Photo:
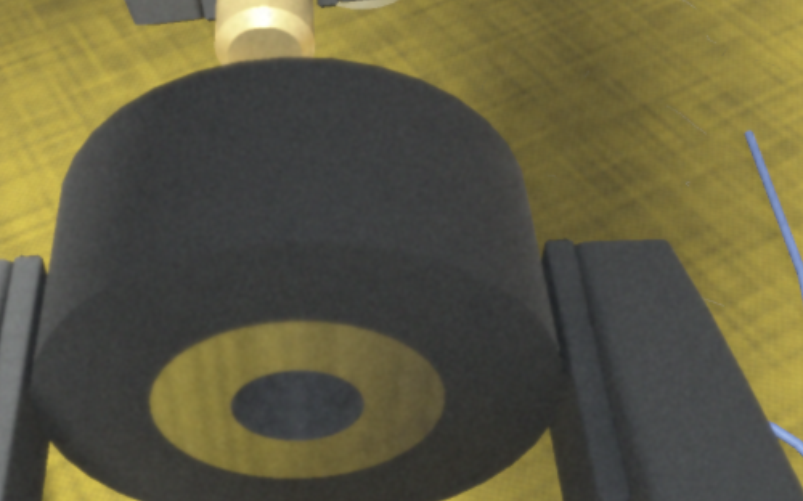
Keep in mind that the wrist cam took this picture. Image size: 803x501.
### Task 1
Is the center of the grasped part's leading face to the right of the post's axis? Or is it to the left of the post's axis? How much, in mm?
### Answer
2.1 mm right
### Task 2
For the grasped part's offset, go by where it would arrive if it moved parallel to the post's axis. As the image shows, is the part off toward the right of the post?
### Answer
Yes
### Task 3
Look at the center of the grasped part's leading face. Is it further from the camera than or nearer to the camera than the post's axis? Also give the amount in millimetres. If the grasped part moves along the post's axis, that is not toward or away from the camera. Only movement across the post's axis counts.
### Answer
1.2 mm further
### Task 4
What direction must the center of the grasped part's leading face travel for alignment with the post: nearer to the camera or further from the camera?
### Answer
Nearer
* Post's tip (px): (264, 55)
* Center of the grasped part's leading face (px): (293, 221)
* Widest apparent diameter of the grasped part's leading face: 465 px
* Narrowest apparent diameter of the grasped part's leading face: 300 px
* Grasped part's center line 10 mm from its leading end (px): (295, 330)
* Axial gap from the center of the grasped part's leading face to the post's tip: 17.7 mm
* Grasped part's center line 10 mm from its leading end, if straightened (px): (295, 330)
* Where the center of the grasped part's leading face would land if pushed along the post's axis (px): (289, 64)
